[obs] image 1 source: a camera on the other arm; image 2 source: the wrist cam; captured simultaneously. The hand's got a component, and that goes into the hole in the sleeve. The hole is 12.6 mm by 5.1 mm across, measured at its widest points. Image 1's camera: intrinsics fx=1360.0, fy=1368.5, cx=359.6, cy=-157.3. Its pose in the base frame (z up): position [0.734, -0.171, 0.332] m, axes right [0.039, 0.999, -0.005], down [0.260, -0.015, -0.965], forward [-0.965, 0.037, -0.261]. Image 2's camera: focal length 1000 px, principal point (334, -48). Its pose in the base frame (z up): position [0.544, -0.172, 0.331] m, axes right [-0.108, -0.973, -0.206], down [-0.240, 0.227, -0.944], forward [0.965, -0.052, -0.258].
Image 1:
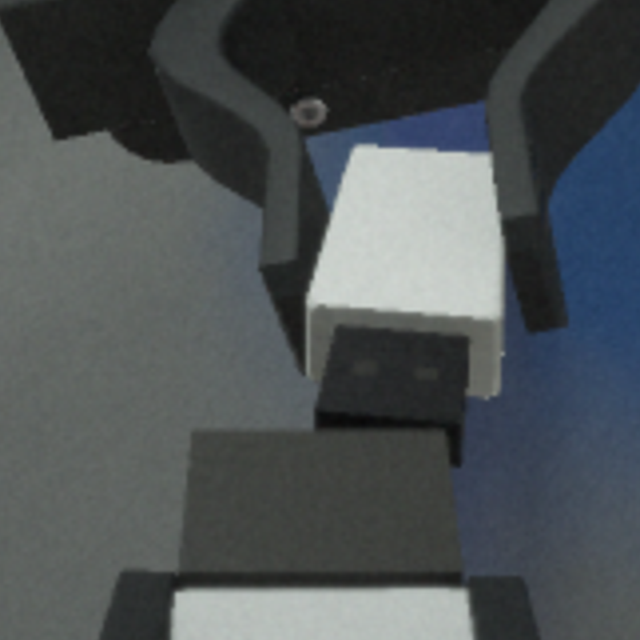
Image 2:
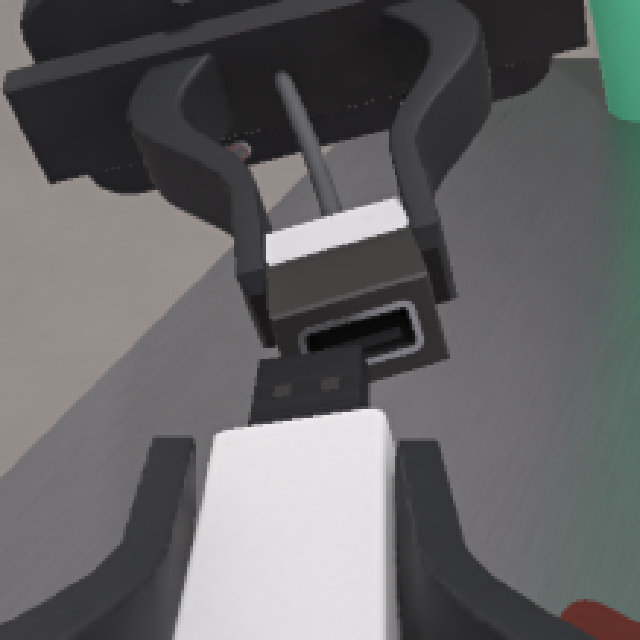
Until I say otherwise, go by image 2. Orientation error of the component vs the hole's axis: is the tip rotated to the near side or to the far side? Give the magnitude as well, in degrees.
near side, 8°
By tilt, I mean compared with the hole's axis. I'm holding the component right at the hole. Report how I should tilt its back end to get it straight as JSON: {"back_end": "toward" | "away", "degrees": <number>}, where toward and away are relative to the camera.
{"back_end": "toward", "degrees": 8}
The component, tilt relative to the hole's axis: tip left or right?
right
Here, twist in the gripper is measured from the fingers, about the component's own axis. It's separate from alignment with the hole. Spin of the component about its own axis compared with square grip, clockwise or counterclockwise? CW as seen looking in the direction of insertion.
counterclockwise
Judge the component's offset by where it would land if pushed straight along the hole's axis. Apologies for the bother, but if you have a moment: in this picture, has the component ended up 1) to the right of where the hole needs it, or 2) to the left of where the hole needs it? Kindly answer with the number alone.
2
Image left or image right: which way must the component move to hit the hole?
Image right
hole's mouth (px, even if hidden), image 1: (317, 485)
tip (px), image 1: (387, 438)
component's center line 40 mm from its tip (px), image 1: (426, 199)
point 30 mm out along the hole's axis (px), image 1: (314, 243)
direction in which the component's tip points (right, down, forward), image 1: [-0.12, 0.22, -0.97]
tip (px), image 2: (314, 366)
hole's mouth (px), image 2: (361, 339)
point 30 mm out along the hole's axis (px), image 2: (400, 522)
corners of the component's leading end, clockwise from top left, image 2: (258, 358), (362, 342), (371, 375), (268, 390)
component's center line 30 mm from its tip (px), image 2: (291, 616)
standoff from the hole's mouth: 0.004 m
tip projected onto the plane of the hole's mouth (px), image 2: (312, 347)
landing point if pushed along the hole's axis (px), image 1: (390, 477)
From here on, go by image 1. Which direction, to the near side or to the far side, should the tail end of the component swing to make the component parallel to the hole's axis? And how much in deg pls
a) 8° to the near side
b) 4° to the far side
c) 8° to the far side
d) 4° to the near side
a
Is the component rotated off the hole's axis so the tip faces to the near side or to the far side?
near side
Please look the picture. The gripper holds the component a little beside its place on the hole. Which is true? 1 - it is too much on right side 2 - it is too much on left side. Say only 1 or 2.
1
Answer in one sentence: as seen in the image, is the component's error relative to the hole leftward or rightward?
Its error is rightward.
